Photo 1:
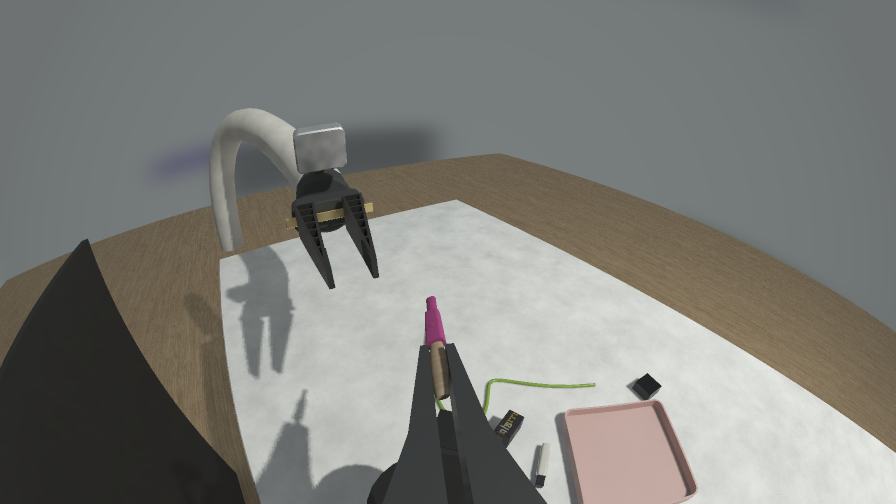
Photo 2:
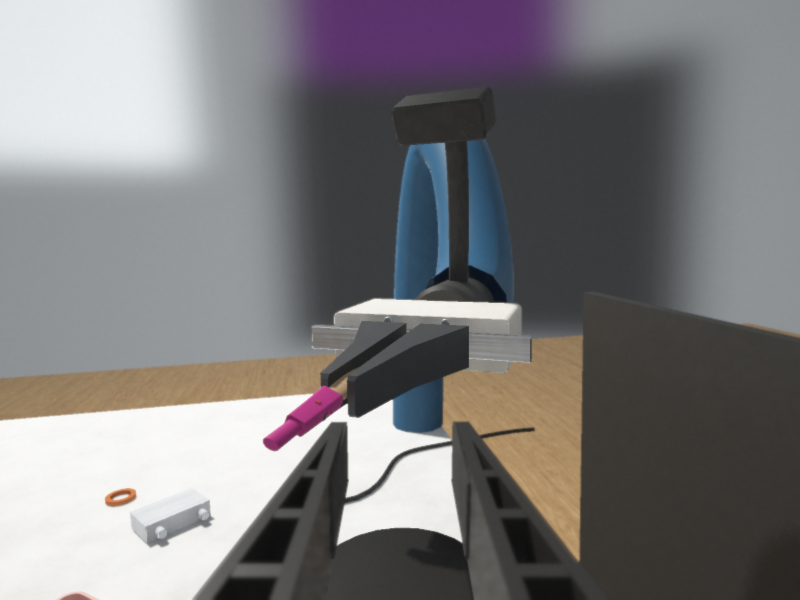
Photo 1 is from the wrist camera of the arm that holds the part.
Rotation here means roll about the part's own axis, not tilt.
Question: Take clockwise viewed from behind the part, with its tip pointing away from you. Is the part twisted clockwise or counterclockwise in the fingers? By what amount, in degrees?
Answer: counterclockwise, 24°
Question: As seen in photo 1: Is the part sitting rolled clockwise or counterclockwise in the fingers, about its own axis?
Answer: counterclockwise
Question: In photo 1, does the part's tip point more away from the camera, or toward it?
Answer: away
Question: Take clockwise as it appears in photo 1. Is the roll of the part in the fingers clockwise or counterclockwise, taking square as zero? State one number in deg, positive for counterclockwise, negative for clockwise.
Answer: +24
